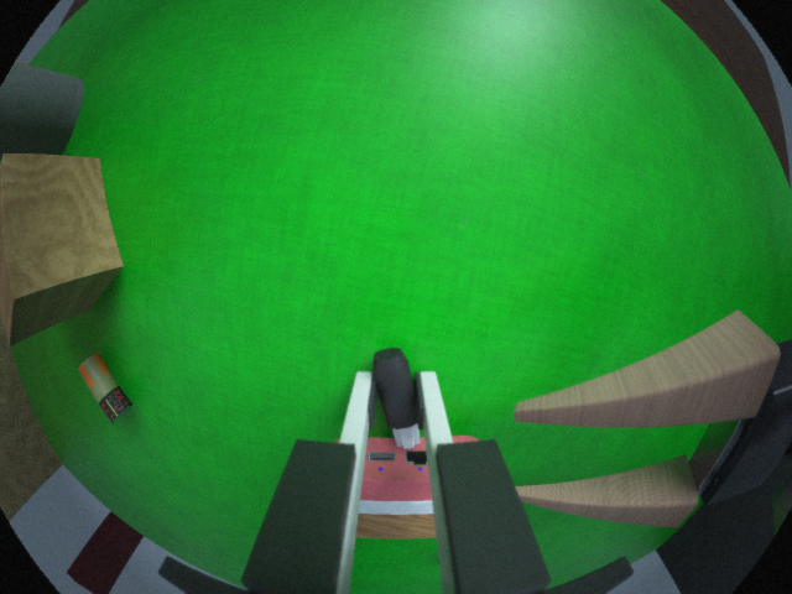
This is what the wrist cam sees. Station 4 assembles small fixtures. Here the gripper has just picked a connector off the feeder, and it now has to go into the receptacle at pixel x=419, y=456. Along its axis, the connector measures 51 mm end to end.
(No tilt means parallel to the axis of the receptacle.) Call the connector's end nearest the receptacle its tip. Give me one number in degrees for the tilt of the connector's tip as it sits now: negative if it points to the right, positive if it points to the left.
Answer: -11°

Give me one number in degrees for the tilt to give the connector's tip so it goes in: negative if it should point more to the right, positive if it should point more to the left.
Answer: +11°

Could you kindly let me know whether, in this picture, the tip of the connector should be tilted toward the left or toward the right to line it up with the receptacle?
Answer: The tip should be tilted toward the left.

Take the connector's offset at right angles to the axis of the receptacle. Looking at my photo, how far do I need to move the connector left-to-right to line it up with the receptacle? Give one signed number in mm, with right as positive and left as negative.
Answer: +5.6 mm

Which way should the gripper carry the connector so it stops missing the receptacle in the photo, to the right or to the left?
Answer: It should carry it to the right.

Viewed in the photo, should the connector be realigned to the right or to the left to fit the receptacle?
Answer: Right

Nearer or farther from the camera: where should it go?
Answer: nearer

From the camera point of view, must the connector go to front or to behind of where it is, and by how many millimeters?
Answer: To front, 7.8 mm

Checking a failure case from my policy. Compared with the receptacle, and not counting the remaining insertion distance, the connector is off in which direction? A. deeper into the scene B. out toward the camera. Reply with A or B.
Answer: A
